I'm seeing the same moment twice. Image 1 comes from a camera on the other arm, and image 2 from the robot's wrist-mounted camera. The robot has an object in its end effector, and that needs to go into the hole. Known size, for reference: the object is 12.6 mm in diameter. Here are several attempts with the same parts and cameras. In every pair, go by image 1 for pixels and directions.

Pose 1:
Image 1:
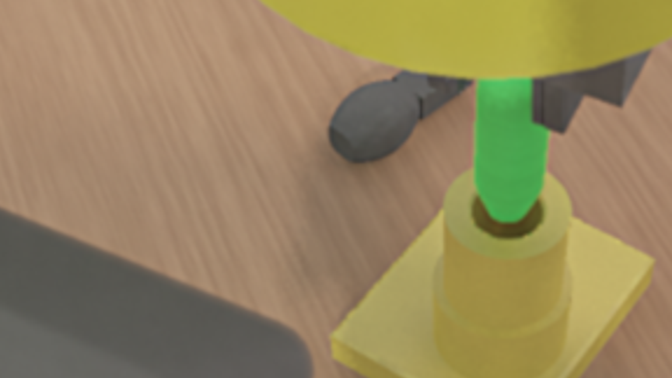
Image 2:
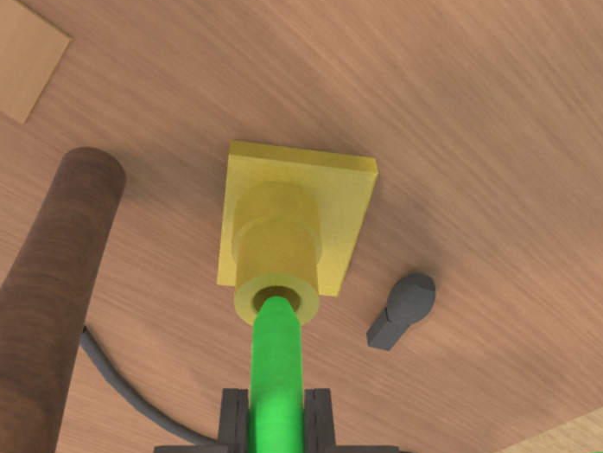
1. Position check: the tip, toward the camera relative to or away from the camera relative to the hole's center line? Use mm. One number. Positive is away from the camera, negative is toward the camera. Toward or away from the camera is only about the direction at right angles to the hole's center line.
-0.1
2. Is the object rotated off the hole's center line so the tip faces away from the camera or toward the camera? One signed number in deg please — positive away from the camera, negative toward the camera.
0.1
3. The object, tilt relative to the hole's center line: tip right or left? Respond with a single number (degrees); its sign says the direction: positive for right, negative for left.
-0.1
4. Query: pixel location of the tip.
(507, 207)

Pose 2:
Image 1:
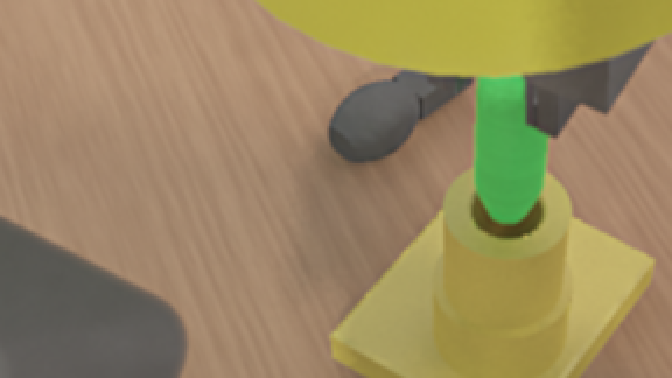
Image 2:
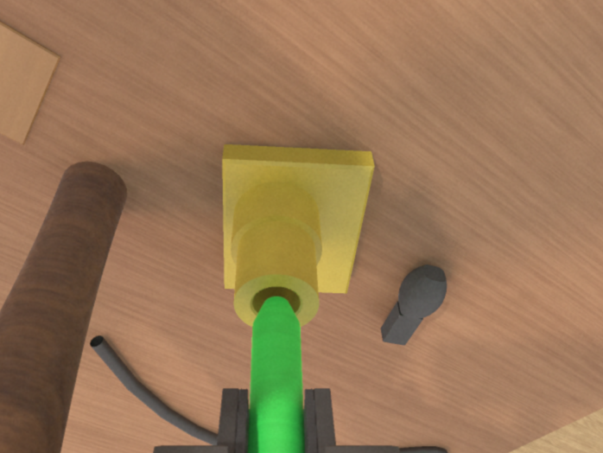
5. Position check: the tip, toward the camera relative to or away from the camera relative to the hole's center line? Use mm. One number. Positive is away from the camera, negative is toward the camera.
0.0
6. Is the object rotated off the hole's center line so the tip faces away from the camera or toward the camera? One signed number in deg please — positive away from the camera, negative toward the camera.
0.0
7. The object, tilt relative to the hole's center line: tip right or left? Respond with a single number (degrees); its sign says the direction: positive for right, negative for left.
0.0
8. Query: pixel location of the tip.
(507, 208)

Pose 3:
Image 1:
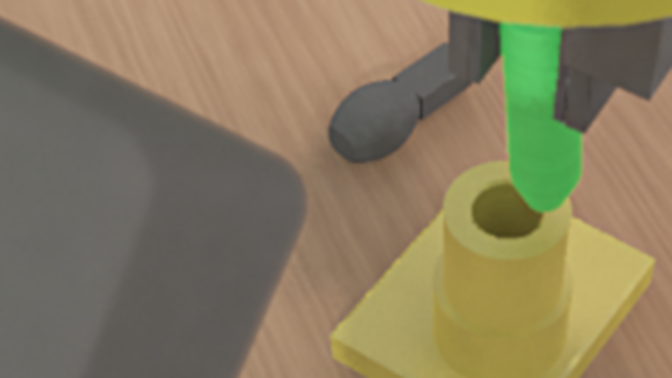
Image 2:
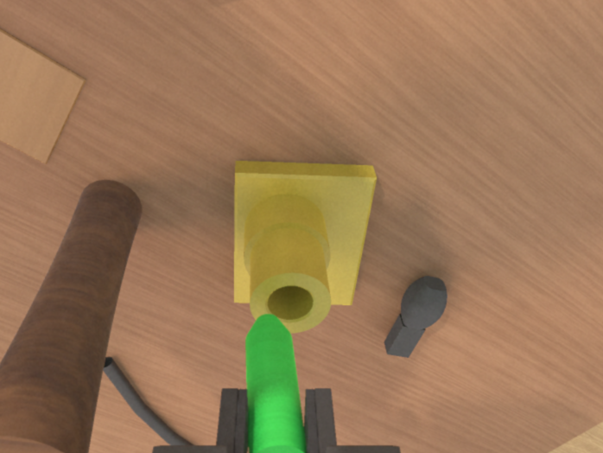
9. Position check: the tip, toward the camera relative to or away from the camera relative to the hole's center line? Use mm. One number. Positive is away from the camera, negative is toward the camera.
-1.5
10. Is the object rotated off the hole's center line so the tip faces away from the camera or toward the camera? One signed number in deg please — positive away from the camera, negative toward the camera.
4.5
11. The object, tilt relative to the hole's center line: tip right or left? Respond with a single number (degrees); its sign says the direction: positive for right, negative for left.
4.2
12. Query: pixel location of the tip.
(546, 196)

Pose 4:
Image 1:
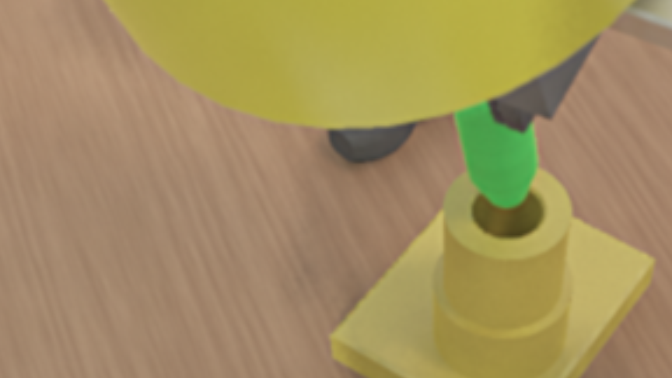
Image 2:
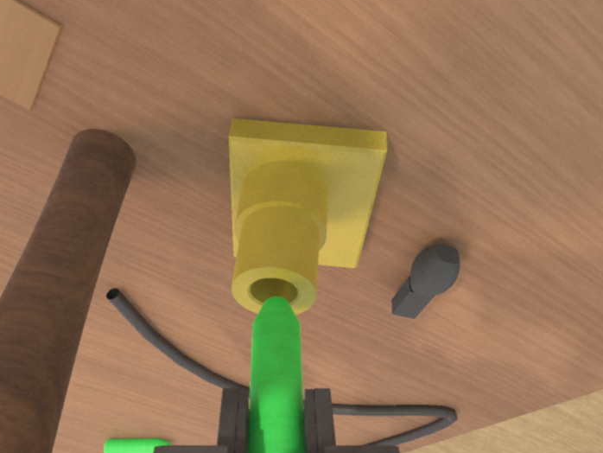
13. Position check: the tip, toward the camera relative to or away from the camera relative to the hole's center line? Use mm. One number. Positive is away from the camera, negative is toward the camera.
1.7
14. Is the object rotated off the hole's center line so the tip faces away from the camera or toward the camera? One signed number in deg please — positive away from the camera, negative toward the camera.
5.3
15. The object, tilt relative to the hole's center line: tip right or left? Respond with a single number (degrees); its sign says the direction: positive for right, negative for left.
8.4
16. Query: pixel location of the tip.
(507, 191)
